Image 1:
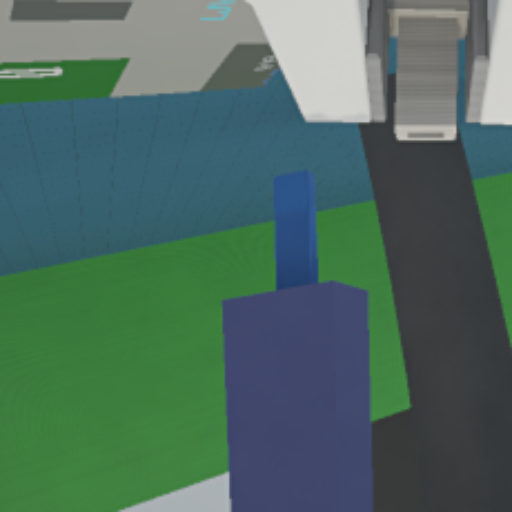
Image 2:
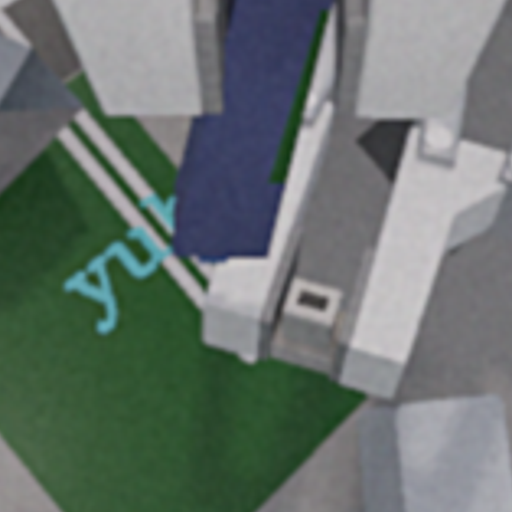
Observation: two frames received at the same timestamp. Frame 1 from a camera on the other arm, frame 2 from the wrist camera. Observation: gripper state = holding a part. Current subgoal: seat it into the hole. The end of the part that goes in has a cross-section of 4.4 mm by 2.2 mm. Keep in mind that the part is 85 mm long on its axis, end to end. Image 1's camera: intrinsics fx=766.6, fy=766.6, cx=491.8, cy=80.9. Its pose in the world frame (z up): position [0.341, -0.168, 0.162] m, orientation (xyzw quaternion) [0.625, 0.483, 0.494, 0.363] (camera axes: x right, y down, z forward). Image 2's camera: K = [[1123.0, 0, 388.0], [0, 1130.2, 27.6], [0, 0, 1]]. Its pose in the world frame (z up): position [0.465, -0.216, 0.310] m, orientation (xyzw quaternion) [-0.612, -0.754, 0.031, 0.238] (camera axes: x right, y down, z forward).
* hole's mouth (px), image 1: (425, 135)
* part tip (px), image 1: (294, 175)
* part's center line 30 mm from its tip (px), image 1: (302, 445)
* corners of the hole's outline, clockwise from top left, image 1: (406, 132), (444, 132), (444, 138), (407, 137)
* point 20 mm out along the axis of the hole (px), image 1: (422, 298)
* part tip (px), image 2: (212, 256)
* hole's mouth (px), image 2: (313, 300)
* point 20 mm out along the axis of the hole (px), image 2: (318, 258)
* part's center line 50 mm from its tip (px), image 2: (250, 107)
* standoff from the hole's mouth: 5.5 mm
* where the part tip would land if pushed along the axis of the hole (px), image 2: (213, 268)
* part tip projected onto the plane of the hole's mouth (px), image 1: (297, 132)
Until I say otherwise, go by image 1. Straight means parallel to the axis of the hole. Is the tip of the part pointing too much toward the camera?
No
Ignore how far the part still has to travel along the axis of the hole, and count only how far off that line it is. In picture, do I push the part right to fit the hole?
Yes
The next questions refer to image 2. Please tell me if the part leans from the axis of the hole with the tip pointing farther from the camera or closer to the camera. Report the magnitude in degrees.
closer, 0.4°
